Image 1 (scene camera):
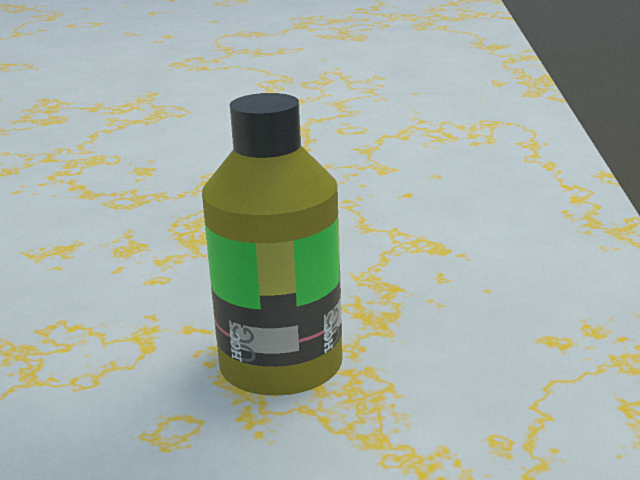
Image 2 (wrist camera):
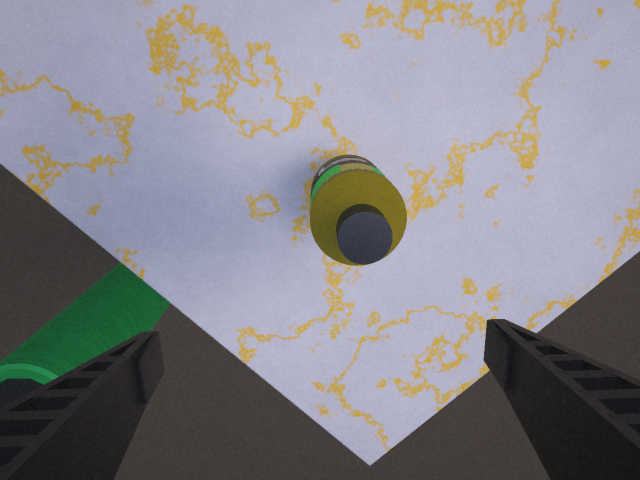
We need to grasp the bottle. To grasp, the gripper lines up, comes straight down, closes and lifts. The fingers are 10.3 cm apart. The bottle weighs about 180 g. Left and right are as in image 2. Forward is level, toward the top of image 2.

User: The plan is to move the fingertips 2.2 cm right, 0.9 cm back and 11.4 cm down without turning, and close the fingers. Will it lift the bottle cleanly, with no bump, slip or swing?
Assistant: No

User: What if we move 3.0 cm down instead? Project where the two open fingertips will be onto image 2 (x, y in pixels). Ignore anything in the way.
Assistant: (187, 310) and (456, 300)

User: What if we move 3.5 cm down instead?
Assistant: (191, 304) and (452, 295)

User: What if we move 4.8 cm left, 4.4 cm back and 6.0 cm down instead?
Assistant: (111, 366) and (328, 358)

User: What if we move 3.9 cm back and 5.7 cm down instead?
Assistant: (211, 359) and (431, 351)

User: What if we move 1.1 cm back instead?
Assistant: (165, 382) and (481, 370)

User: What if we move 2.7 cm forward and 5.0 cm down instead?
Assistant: (195, 226) and (447, 217)
